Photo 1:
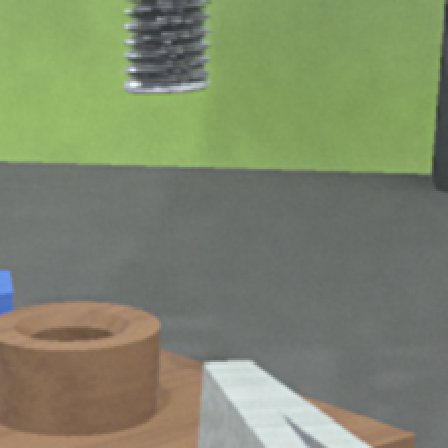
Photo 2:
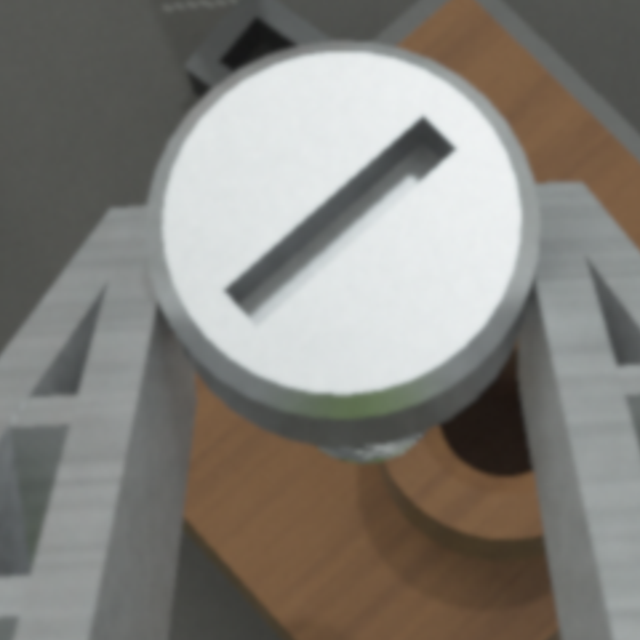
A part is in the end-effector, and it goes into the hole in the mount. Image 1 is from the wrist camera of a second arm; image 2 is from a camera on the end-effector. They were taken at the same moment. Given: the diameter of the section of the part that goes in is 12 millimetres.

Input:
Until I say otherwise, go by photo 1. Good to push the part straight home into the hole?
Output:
Not yet. Shift the part 12.7 mm to the left and 5.6 mm toward the viewer. Then guide it straight in.
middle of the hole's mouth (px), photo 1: (71, 325)
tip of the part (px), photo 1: (166, 88)
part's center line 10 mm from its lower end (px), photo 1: (167, 13)
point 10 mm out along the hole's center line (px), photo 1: (71, 257)
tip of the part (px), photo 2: (363, 391)
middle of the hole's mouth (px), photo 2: (505, 406)
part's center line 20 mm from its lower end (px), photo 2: (354, 326)
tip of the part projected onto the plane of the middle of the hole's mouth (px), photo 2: (372, 473)
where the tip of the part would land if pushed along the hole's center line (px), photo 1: (161, 313)

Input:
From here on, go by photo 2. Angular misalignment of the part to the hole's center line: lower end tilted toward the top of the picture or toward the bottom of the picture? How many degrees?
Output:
up, 1°

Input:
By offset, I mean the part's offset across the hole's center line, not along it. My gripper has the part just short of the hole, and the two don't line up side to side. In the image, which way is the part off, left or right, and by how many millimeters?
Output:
Left, 12.4 mm

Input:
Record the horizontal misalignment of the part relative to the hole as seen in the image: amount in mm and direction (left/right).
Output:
12.4 mm left
